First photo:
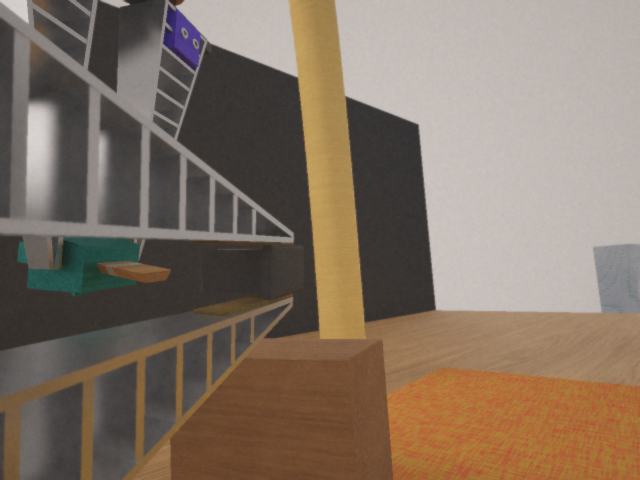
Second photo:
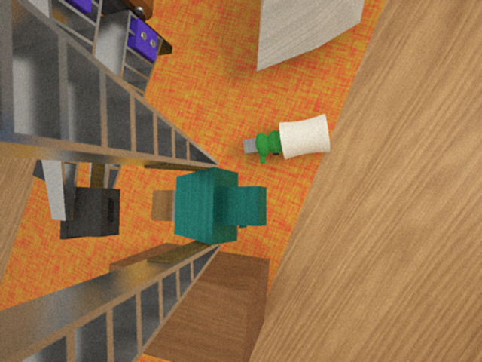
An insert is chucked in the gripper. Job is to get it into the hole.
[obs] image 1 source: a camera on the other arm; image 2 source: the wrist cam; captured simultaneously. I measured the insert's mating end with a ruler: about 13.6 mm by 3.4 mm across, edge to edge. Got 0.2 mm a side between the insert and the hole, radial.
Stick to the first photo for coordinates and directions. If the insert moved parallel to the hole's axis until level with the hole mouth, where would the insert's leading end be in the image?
[216, 279]
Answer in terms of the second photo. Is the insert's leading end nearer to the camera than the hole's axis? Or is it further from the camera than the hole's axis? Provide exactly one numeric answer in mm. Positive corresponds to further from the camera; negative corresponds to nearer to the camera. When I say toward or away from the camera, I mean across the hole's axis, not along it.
+3.3
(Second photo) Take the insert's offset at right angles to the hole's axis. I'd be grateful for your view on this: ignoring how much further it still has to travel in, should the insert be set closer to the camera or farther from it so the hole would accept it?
closer
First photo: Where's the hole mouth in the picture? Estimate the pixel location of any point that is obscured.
[221, 267]
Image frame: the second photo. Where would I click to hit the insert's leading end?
[154, 205]
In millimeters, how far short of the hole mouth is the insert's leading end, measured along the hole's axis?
22.0 mm
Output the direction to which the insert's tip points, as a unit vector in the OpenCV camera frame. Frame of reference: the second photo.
[-0.88, 0.04, 0.47]
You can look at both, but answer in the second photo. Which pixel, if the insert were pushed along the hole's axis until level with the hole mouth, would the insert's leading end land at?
[116, 205]
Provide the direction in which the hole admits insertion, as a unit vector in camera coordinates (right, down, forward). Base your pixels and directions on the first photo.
[0.96, 0.01, -0.29]
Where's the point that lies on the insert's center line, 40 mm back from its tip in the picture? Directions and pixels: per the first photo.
[66, 256]
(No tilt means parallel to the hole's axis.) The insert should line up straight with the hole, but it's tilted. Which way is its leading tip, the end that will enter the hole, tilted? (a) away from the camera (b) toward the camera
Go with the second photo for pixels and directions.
a
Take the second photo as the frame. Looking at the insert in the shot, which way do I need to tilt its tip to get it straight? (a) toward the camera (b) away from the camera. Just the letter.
a
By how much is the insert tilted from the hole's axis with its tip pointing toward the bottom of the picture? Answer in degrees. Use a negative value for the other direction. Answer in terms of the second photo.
-1
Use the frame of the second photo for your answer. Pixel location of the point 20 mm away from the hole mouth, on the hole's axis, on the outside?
[146, 211]
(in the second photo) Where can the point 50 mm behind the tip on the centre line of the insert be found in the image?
[253, 206]
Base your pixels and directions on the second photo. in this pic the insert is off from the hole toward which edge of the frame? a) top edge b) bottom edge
a
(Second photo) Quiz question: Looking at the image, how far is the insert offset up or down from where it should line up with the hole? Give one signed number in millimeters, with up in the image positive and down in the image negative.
+2.9 mm
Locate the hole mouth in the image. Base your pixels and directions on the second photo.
[111, 211]
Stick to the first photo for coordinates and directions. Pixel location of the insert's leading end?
[157, 276]
